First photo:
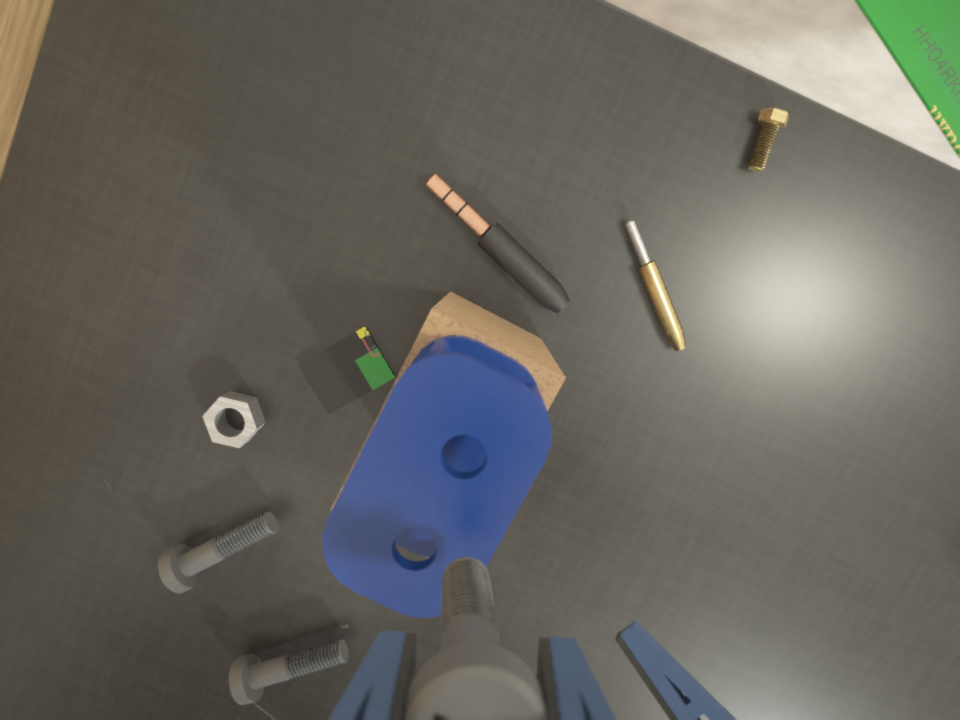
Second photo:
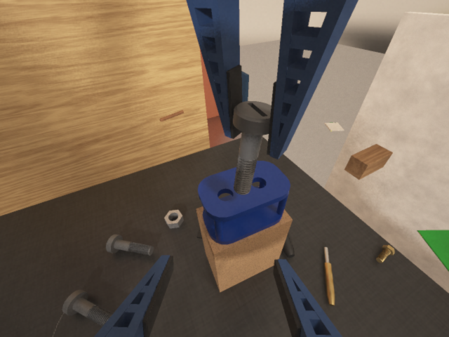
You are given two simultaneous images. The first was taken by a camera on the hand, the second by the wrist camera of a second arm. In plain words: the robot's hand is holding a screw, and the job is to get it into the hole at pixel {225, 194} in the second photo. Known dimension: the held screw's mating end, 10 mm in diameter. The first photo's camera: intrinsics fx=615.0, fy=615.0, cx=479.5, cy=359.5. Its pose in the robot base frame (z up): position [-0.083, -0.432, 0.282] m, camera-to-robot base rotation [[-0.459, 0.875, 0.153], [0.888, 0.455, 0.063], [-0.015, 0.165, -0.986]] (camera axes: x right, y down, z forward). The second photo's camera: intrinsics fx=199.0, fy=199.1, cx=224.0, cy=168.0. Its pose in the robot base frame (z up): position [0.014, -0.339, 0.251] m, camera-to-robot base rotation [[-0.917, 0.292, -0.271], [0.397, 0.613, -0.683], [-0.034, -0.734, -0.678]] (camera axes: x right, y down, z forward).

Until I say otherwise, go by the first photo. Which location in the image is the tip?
(465, 579)

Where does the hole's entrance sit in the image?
(414, 549)

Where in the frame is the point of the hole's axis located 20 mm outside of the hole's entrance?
(402, 597)

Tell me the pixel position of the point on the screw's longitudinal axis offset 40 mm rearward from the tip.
(473, 700)

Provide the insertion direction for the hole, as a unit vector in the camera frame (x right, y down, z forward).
[0.01, -0.16, 0.99]

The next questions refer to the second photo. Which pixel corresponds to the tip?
(241, 188)

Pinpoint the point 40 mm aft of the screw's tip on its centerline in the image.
(253, 127)

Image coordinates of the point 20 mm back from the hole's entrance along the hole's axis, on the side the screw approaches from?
(224, 172)

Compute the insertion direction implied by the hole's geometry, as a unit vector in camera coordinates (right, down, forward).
[0.03, 0.73, 0.68]

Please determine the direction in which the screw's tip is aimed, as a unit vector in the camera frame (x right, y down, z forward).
[-0.07, 0.75, 0.66]

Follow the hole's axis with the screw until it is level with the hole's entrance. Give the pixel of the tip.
(241, 203)

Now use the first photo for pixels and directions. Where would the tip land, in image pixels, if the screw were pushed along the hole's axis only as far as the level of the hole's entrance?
(468, 548)

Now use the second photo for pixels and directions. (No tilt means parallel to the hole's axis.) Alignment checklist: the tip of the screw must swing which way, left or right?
right

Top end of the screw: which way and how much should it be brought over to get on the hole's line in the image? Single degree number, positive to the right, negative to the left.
-6°

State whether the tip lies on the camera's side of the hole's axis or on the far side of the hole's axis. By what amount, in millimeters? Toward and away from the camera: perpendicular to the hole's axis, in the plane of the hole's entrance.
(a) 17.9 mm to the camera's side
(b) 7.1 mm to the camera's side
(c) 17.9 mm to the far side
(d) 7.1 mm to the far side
b

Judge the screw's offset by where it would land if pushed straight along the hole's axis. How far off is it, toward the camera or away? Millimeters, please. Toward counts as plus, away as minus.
+7.1 mm

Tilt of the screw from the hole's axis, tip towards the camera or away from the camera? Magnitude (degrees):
towards, 2°

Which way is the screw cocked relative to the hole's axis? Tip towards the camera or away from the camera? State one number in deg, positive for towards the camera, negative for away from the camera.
+2

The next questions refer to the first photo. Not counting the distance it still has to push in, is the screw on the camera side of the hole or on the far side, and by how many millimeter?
On the camera side, 2.5 mm.
